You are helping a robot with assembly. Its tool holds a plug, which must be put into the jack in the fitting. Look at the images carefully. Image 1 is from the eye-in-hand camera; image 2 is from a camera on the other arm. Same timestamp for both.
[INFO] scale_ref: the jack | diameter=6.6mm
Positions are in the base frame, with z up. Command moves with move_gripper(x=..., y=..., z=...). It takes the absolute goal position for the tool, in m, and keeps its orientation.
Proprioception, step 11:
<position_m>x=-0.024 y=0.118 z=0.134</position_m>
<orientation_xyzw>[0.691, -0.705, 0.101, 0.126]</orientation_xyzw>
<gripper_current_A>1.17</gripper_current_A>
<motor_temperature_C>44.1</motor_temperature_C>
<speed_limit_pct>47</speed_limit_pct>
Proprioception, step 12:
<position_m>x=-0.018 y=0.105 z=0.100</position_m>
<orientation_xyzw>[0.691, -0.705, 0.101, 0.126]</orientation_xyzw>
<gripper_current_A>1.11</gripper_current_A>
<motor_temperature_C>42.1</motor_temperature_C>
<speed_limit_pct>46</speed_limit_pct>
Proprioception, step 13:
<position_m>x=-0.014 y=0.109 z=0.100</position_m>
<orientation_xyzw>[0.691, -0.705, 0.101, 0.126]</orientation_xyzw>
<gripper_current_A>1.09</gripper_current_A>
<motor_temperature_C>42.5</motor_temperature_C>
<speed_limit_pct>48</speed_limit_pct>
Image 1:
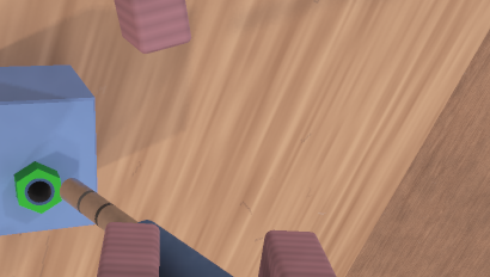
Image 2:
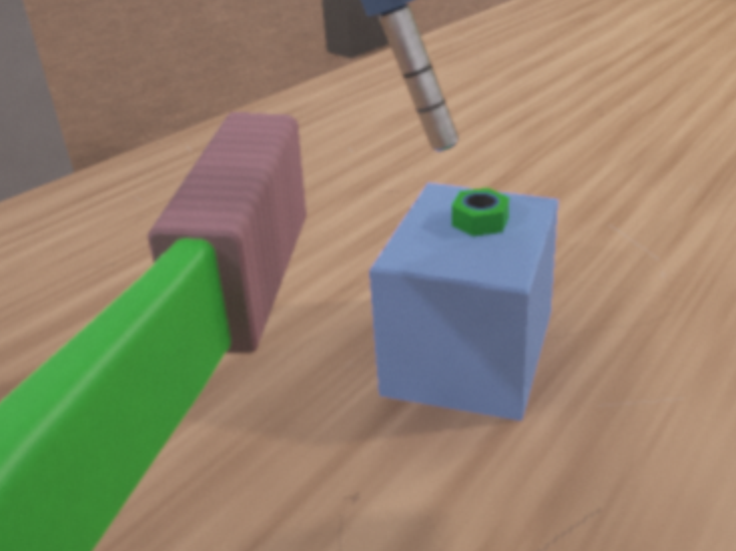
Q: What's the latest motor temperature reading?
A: 42.5 C

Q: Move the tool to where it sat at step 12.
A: move_gripper(x=-0.018, y=0.105, z=0.100)

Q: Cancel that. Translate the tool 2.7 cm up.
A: move_gripper(x=-0.014, y=0.109, z=0.127)
